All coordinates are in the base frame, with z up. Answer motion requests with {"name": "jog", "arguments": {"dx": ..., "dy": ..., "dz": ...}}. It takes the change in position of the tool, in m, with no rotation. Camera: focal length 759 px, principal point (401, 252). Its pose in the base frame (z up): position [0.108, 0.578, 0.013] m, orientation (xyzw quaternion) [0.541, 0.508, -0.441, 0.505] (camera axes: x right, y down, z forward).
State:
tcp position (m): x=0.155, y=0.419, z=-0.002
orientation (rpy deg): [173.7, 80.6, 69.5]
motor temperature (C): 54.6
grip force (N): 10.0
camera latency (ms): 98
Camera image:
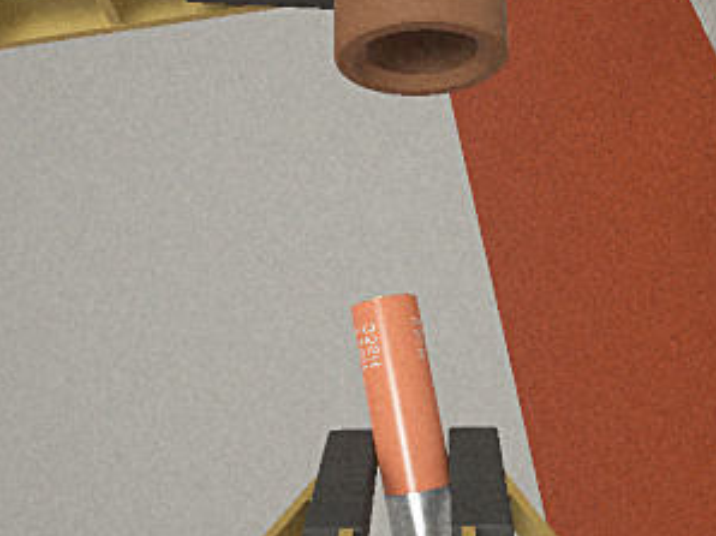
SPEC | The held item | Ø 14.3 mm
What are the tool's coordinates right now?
x=0.155, y=0.419, z=-0.002
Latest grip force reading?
10.0 N
